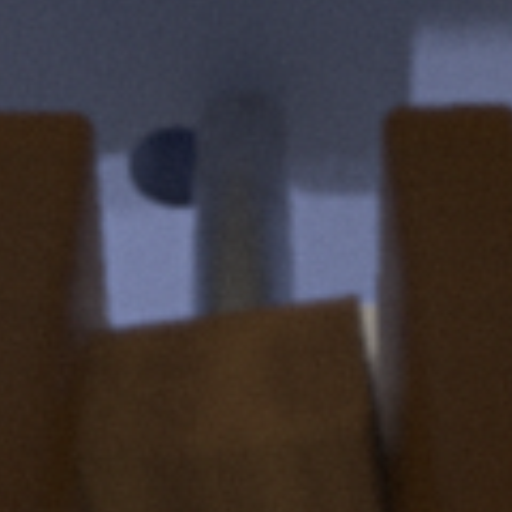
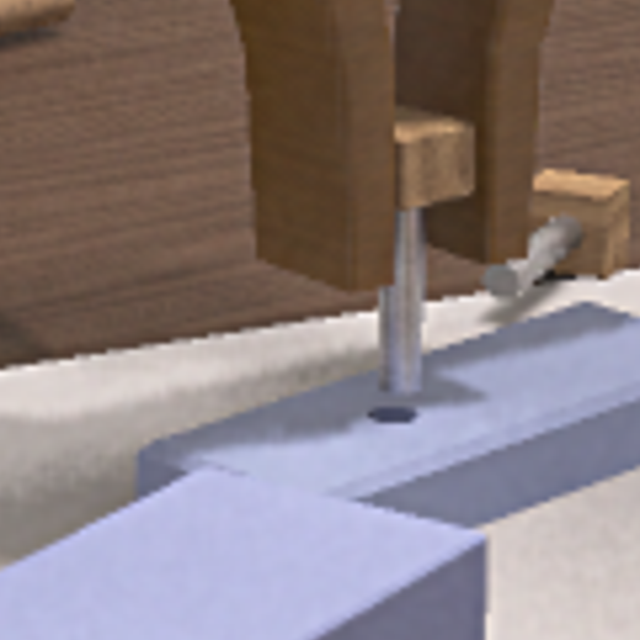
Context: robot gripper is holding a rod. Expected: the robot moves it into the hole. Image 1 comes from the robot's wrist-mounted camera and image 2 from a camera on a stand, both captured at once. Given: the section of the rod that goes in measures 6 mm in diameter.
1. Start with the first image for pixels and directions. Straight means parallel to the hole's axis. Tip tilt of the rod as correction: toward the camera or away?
As correction, the tip should be tilted 2° toward the camera.
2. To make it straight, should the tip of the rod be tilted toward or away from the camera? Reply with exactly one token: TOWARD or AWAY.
TOWARD
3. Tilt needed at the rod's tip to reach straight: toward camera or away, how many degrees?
Toward, 2°
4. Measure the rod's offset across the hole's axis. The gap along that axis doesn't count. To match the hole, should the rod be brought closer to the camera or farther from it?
Farther
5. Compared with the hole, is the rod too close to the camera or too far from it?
Too close
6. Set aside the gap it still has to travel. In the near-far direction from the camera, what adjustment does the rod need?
Move it farther from the camera.
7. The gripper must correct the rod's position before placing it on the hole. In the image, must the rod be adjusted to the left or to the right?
To the left
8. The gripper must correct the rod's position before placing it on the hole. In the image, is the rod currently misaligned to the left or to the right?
To the right
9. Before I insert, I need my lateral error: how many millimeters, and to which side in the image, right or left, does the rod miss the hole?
4.1 mm, right
